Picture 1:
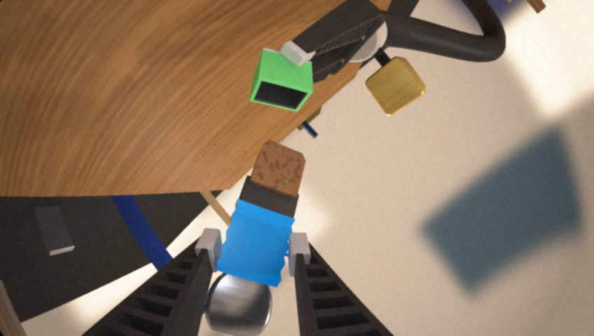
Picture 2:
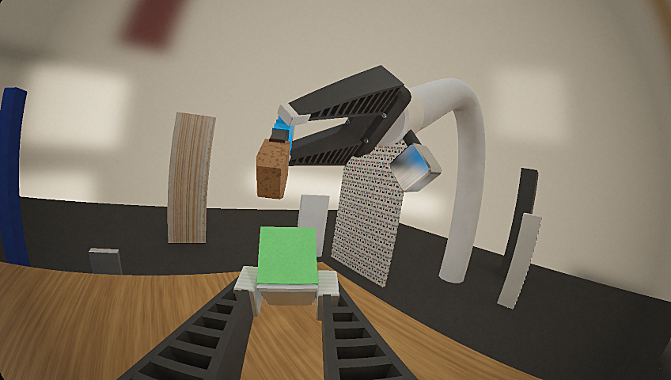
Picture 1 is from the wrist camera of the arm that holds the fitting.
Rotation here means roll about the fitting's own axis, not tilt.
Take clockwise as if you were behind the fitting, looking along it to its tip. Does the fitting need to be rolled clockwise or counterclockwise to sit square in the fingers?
Counterclockwise
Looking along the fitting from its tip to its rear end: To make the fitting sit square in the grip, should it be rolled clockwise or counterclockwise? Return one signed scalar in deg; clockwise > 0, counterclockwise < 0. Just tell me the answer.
16
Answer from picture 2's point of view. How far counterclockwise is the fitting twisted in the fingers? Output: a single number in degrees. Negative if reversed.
16
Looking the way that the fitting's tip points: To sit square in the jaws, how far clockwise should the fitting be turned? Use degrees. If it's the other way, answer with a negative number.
-16
